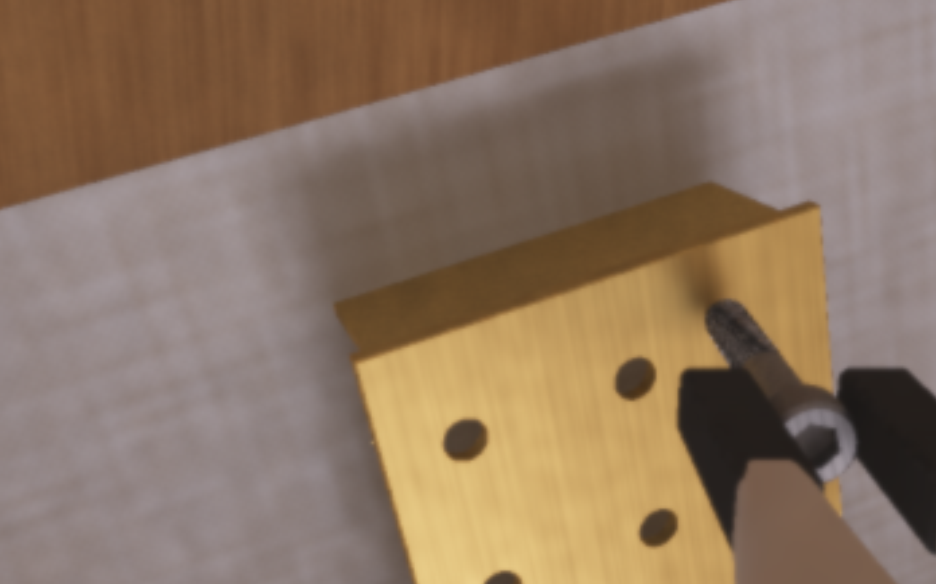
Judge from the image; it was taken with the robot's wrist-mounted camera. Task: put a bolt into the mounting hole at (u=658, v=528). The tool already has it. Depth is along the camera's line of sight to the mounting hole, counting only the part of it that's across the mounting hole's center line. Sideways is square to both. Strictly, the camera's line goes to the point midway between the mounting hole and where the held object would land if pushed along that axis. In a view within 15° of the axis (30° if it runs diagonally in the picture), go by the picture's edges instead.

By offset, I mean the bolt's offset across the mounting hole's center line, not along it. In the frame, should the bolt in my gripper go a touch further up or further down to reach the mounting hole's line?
down
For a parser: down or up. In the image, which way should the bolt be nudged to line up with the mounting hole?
down
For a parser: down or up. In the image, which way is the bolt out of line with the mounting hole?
up
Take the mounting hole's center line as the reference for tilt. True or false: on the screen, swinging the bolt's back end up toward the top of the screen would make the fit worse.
False
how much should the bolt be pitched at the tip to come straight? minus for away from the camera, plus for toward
+16°
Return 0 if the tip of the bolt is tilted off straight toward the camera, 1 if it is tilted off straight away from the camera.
1
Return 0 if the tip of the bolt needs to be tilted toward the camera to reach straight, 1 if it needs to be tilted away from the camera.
0
